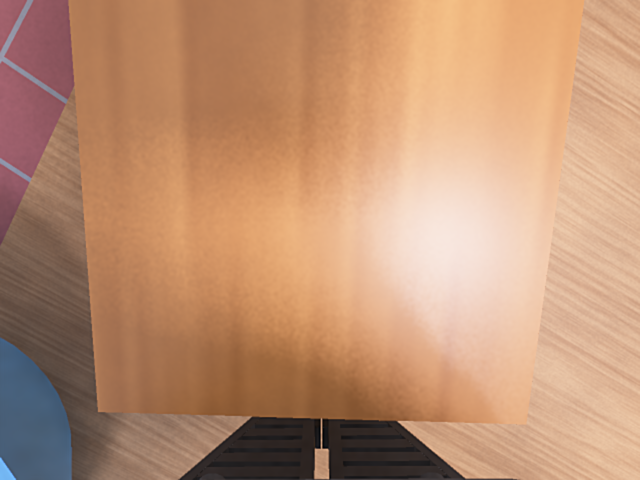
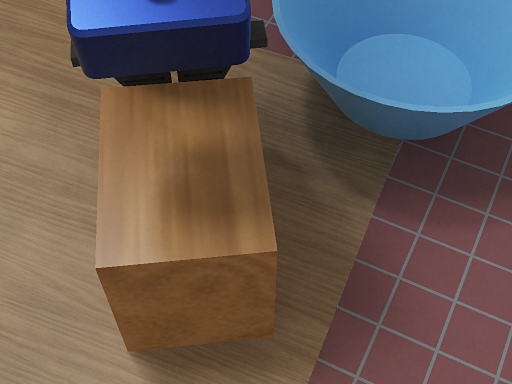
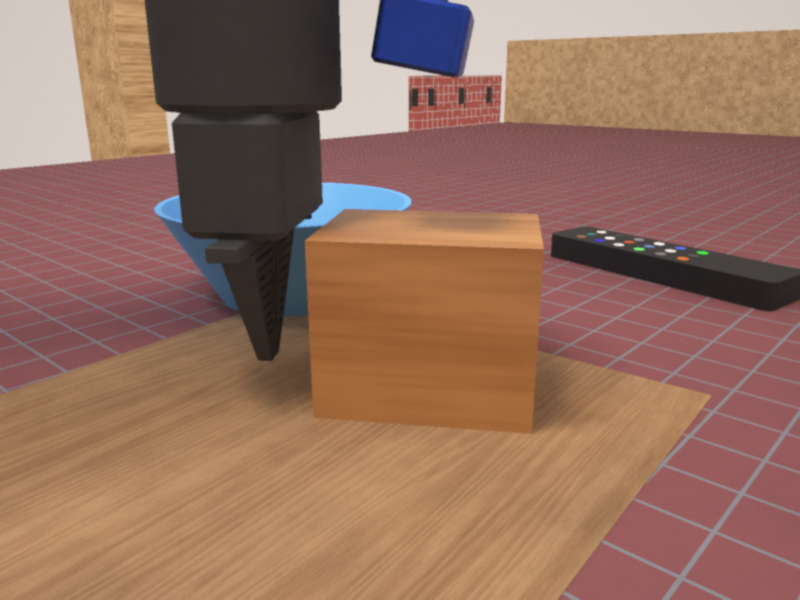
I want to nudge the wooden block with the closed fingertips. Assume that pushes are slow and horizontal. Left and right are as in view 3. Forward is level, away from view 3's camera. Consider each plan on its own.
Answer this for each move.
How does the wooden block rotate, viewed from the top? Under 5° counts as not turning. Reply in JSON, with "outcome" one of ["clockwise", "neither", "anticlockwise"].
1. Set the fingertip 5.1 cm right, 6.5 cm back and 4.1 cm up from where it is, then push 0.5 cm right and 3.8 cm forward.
{"outcome": "clockwise"}
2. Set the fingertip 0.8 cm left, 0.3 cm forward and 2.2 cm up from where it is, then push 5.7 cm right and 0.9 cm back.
{"outcome": "neither"}
